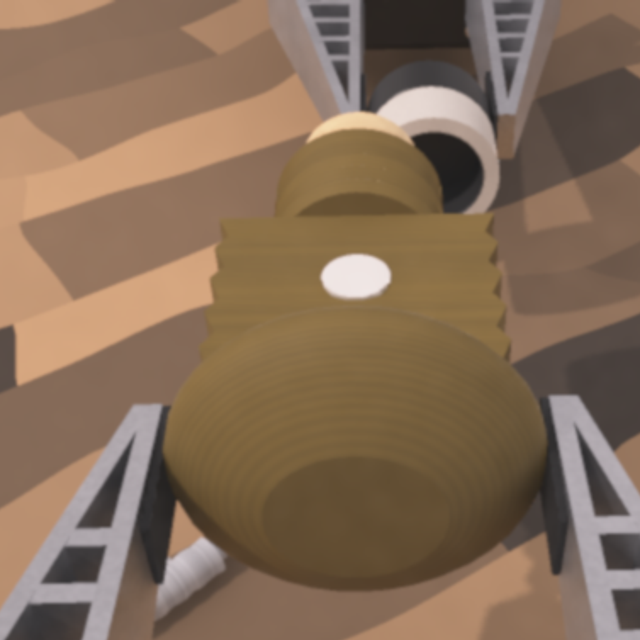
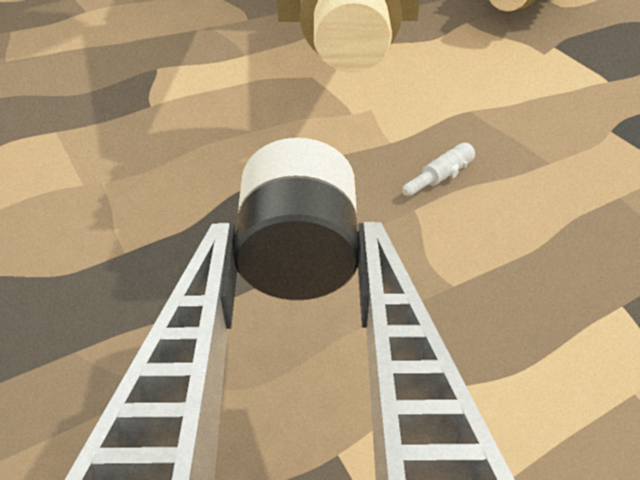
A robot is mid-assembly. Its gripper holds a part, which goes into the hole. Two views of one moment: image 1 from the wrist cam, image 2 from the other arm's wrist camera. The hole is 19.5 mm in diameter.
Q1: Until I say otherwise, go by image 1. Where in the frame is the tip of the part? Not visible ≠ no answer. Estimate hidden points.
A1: (359, 161)

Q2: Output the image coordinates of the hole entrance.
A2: (432, 178)

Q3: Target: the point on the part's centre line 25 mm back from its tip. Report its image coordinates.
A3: (359, 253)

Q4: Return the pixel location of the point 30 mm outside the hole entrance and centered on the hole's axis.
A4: (440, 267)

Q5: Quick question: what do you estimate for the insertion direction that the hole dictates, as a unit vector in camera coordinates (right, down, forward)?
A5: [-0.03, -0.67, 0.74]

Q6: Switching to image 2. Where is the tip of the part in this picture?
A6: (352, 39)

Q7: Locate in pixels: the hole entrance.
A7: (298, 183)

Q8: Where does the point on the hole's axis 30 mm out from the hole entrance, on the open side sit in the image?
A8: (299, 108)

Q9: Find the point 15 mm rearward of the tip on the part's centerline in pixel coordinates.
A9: (350, 12)

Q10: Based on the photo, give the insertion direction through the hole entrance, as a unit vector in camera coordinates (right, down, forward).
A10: [0.01, 0.71, -0.70]

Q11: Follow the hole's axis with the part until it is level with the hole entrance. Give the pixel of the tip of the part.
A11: (358, 108)

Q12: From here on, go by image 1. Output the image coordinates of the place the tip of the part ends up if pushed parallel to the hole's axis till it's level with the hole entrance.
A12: (360, 80)

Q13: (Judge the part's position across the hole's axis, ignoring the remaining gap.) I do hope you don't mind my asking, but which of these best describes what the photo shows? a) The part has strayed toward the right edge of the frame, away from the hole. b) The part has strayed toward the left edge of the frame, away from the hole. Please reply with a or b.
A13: b

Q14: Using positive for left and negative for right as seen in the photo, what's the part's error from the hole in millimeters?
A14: +12.7 mm

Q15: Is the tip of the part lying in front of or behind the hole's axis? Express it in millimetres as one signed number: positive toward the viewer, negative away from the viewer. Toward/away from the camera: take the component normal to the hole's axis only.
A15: +20.9

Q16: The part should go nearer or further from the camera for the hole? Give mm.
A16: Further, 20.9 mm.

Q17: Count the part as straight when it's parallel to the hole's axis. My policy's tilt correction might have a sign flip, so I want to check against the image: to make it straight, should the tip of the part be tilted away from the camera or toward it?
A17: The tip should be tilted away from the camera.
